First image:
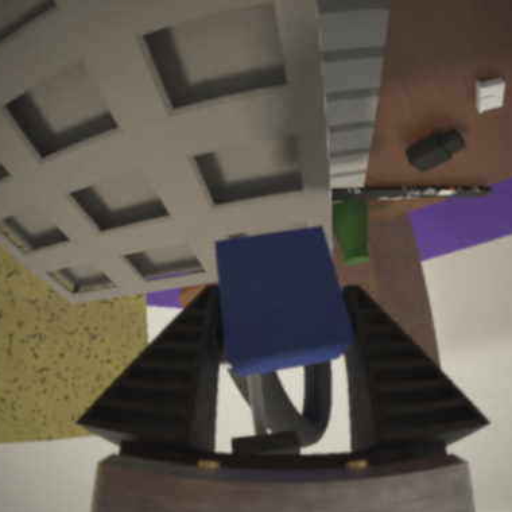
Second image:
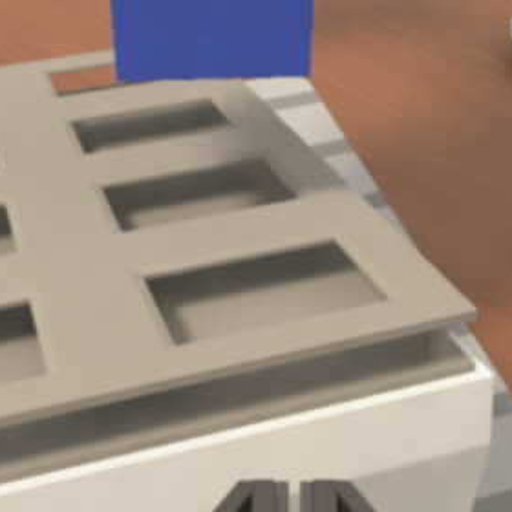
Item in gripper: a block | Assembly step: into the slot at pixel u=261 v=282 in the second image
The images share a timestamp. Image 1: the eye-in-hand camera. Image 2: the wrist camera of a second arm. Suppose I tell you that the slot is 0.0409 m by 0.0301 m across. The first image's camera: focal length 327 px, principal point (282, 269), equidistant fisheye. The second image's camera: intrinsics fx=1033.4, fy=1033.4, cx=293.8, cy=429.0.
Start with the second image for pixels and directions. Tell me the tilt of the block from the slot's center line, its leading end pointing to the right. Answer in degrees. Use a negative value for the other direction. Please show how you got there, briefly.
Leading end at (207, 56)
10 mm back along its center line: (206, 5)
If it were straight, that would be at (202, 5)
The difference has a component of 4.8 px to the right
At about 5.01 px/mm, that's 4.8 / 5.01 = 1.0 mm
Its back end leans asin(1.0 / 10) = 6° that way, so its leading end points to the left
=> -6
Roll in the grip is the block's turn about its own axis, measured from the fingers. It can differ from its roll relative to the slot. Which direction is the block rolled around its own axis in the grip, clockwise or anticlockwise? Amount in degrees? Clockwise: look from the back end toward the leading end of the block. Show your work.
Across its leading end, its midline runs from (114, 58) to (298, 54)
Square in the fingers, that would run from (114, 58) to (298, 53)
So it's rolled about 1° clockwise
=> 1 degree clockwise
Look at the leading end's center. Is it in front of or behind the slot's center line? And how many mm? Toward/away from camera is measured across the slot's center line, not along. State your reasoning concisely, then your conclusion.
The second image: leading end at (207, 56), slot at (261, 282)
The first image: leading end at (269, 253), slot at (272, 246)
Let g be the gap along the axis, d the offset away from the second image's camera, and s the offset to the right in the second image
s ≈ -5.9 mm
In the second image it looks 46.9 mm out along the axis: 0.89 g + 0.45 d + 0.01 s = 46.9
In the first image it looks 2.2 mm out along the axis: 0.81 g - 0.58 d + 0.07 s = 2.2
Solving: g = 32.3 mm, d = 40.5 mm
=> 40.5 mm behind
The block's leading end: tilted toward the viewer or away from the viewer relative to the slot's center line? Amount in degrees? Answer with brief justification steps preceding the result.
Leading end at (207, 56)
10 mm back along its center line: (206, 5)
If it were straight, that would be at (202, 5)
The difference has a component of 0.7 px toward the viewer
At about 1.17 px/mm, that's 0.7 / 1.17 = 0.6 mm
Its back end leans asin(0.6 / 10) = 3° that way, so its leading end points away from the viewer
=> 3 degrees away
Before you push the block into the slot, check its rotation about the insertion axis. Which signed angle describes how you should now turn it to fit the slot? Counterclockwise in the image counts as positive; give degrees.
+9°
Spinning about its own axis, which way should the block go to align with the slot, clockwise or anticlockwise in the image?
It should go anticlockwise.
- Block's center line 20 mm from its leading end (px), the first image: (278, 301)
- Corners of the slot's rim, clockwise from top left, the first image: (228, 236), (307, 223), (312, 256), (242, 267)
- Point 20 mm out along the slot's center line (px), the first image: (275, 278)
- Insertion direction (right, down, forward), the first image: [-0.09, -0.84, 0.53]
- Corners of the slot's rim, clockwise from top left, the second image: (141, 271), (334, 232), (390, 294), (174, 341)
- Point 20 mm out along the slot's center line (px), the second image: (251, 183)
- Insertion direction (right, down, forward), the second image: [0.07, 0.82, 0.57]
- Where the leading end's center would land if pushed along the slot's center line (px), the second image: (224, 203)
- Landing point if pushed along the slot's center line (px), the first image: (264, 193)
